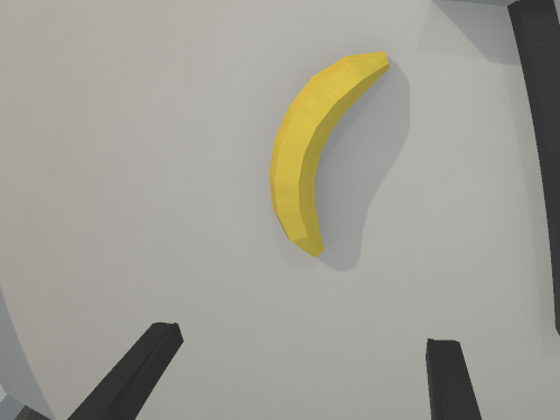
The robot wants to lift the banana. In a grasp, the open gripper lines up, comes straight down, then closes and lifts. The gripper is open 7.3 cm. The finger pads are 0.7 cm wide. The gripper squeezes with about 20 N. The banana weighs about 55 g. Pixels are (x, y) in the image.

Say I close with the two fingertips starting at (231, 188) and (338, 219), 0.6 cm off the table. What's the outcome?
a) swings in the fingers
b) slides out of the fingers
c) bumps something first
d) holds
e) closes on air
d
